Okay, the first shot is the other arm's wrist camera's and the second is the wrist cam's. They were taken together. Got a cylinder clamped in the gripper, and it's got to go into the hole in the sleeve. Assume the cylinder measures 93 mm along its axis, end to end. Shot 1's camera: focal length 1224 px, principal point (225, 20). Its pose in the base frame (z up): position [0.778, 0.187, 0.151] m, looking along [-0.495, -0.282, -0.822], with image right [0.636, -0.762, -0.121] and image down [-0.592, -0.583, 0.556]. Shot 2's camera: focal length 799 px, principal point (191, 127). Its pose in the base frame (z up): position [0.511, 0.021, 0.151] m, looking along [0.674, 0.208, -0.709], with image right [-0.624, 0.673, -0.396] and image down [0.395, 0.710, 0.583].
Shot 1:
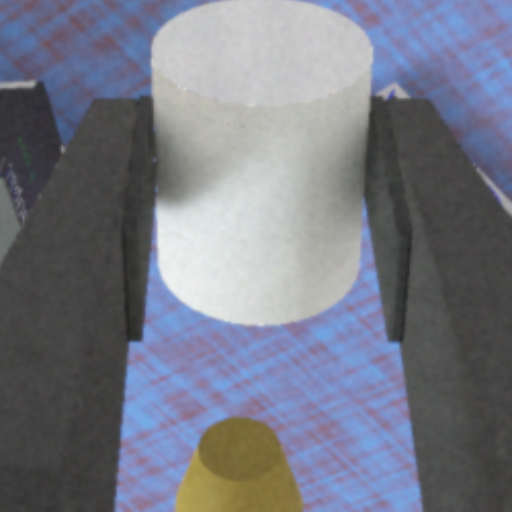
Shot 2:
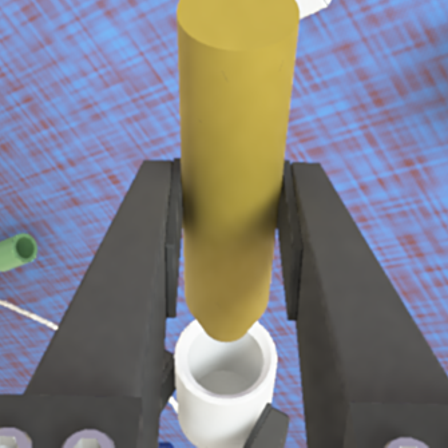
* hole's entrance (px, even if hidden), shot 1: (258, 258)
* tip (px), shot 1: (239, 448)
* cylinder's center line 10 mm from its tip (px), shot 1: (239, 496)
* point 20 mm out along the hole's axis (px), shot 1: (257, 366)
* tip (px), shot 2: (225, 319)
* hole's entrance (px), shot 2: (225, 355)
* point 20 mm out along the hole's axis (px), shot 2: (227, 316)
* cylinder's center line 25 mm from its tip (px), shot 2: (228, 259)
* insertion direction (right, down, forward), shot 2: [0.01, 0.69, 0.72]
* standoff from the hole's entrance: 29.9 mm
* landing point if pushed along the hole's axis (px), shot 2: (223, 378)
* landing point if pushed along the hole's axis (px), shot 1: (240, 287)
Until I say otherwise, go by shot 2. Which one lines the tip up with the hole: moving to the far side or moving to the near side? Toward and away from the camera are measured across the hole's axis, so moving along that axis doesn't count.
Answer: far side
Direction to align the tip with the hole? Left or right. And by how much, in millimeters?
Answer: right, 0.4 mm
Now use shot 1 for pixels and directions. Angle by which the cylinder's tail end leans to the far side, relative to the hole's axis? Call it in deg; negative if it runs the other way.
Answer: 0
